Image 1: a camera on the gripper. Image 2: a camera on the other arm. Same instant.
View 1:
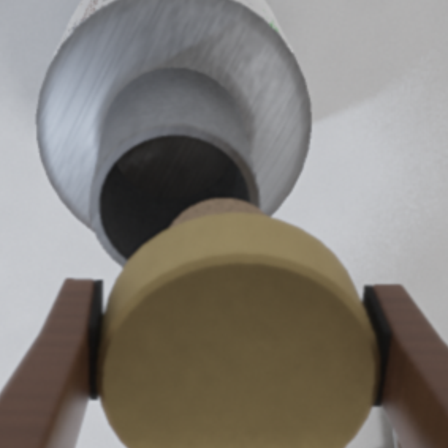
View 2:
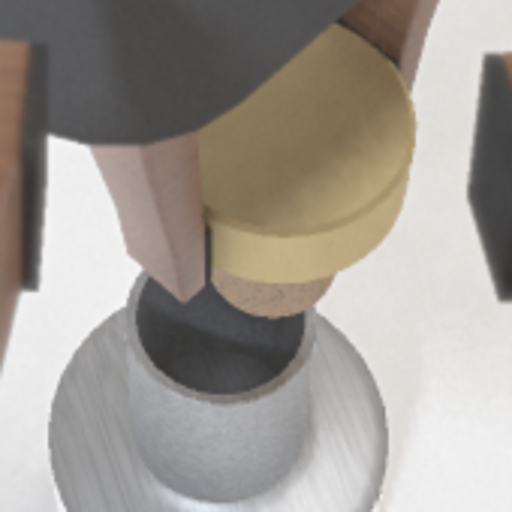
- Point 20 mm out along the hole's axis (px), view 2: (221, 264)
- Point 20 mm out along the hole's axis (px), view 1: (174, 248)
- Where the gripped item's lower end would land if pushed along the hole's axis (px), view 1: (218, 224)
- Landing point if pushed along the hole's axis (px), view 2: (268, 297)
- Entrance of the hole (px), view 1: (174, 208)
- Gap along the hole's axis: 14.5 mm
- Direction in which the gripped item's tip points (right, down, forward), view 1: [0.03, -0.47, 0.88]
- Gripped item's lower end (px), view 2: (271, 259)
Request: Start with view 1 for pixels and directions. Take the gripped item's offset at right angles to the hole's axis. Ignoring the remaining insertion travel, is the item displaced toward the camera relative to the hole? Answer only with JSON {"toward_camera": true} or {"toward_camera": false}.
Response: {"toward_camera": false}
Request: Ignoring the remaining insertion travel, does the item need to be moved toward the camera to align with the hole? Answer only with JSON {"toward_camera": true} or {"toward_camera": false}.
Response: {"toward_camera": true}
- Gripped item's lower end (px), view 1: (221, 254)
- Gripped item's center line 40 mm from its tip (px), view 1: (235, 363)
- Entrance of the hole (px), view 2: (220, 316)
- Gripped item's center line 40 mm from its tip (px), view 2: (280, 137)
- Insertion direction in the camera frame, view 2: [0.06, 0.55, 0.83]
